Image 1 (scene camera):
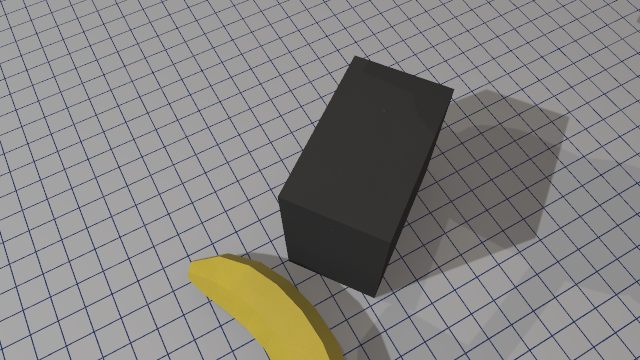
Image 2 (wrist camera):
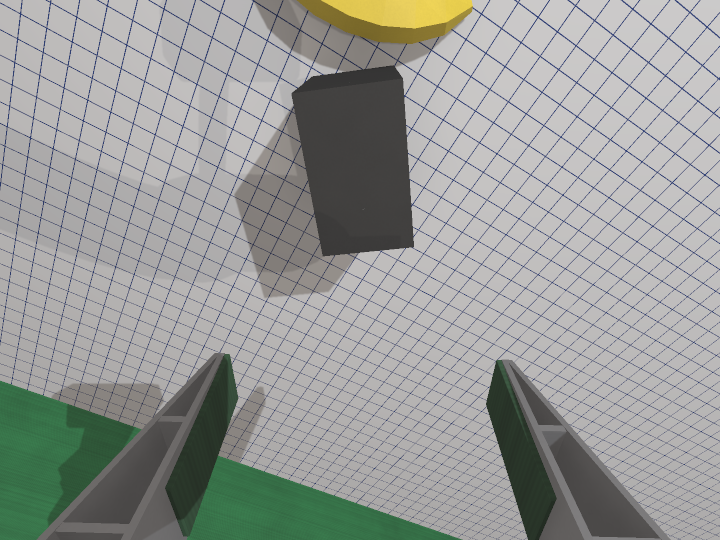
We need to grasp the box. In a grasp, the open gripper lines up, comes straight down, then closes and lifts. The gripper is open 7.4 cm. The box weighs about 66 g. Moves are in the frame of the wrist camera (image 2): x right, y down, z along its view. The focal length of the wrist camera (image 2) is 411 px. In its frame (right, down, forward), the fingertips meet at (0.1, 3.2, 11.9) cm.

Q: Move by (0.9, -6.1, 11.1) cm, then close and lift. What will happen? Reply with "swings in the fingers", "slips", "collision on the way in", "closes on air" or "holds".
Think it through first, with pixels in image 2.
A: Open fingertips: (310, 216) and (443, 218)
Their height above the table: 4.3 cm
Way in: clear.
The fingers overlap it by 3.0 cm from their tips.
Width at the pads: 4.8 cm
Once gripped, the pads press on it about 5° from head-on.
Weight: about 66 g
Center of mass: (359, 156), 3.4 cm horizontally from the middle of where it's gripped
The pads can hold that.
Answer: holds

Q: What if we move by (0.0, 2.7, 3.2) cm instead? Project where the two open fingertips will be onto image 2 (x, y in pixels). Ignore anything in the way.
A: (261, 426) and (462, 431)

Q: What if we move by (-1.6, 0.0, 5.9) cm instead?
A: (239, 341) and (410, 345)

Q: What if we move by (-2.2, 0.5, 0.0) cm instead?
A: (157, 393) and (413, 399)

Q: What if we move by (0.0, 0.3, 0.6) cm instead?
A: (240, 382) and (484, 387)

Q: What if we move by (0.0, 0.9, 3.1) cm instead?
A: (260, 378) and (463, 383)

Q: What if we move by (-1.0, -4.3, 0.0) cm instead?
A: (201, 228) and (457, 232)

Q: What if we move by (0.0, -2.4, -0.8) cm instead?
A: (226, 295) and (499, 301)

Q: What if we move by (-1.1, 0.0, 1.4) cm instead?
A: (214, 364) and (442, 370)
